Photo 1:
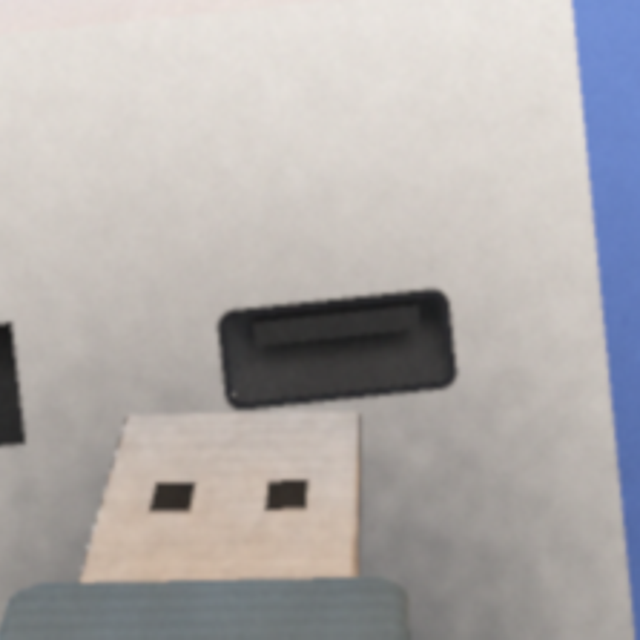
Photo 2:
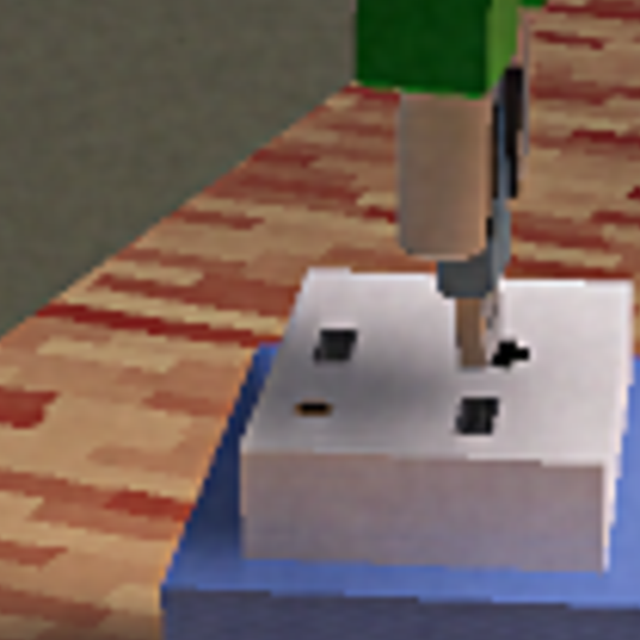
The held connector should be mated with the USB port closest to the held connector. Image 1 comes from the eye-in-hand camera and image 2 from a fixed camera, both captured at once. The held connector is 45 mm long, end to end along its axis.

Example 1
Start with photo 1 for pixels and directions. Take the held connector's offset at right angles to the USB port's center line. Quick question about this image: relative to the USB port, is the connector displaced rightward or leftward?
It's displaced leftward.
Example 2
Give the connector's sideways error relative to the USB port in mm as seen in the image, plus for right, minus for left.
-4 mm
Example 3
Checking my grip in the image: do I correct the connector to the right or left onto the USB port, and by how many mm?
Right, 4 mm
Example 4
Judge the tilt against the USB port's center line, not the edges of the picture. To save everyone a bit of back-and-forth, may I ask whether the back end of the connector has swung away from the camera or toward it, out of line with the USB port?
Away
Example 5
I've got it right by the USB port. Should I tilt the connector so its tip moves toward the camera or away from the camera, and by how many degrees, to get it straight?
Tip away from the camera, 3.1°
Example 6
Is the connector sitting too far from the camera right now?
Yes
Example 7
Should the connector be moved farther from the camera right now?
No
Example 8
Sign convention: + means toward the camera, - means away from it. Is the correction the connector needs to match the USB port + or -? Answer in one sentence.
The correction is +.
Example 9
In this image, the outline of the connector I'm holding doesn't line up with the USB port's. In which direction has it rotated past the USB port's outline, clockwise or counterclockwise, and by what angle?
Clockwise, 5.9°.
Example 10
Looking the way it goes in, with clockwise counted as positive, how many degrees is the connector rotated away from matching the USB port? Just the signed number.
+5.9
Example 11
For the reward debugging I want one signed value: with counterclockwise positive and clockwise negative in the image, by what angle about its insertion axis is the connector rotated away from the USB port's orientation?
-5.9°
